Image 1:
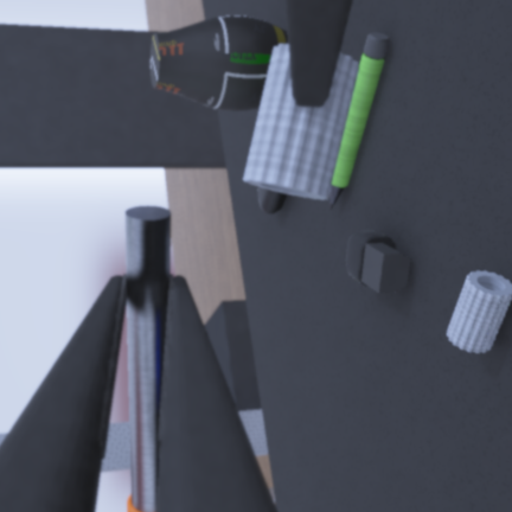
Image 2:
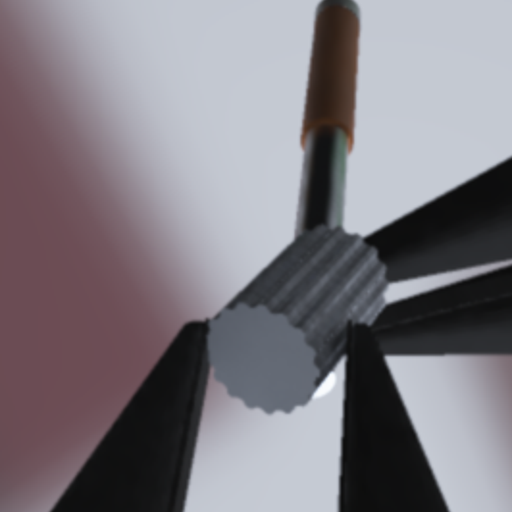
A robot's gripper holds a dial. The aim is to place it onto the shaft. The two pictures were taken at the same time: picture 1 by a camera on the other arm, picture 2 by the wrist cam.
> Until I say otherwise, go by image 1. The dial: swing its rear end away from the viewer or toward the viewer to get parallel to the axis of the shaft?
Toward
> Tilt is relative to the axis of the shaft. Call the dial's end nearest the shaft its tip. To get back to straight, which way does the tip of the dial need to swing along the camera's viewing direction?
Away from the camera
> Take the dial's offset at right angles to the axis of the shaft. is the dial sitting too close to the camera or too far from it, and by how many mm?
too close to the camera, 8 mm
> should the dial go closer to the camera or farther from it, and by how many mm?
farther from the camera, 8 mm
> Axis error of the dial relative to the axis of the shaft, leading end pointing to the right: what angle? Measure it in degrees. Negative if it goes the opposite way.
-11
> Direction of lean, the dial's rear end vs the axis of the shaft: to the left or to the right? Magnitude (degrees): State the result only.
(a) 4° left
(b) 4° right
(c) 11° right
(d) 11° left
c
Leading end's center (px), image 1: (285, 189)
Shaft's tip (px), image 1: (148, 212)
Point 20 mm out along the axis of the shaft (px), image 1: (147, 106)
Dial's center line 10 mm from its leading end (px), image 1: (298, 134)
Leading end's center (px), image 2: (336, 276)
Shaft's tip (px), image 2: (306, 377)
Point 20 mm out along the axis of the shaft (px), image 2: (297, 472)
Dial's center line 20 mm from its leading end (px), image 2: (272, 346)
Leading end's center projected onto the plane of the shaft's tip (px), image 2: (338, 244)
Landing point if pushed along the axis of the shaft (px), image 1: (282, 229)
